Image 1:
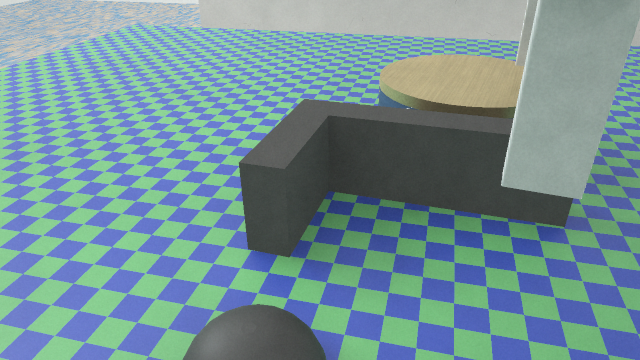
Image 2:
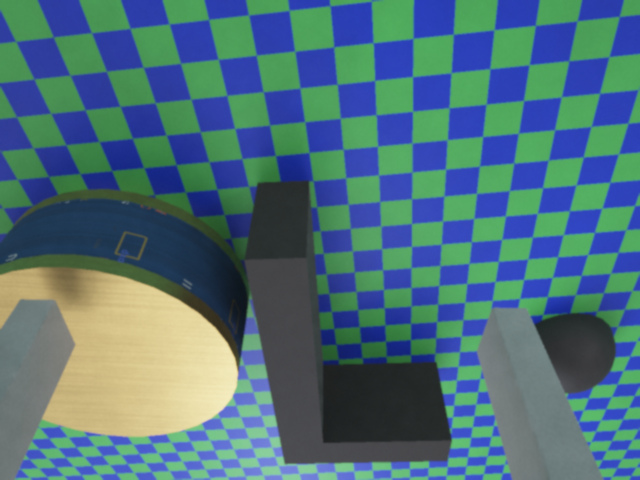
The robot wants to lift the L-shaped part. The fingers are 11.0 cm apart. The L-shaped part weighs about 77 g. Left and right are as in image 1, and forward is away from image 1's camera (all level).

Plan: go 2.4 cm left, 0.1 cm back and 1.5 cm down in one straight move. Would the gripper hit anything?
Yes
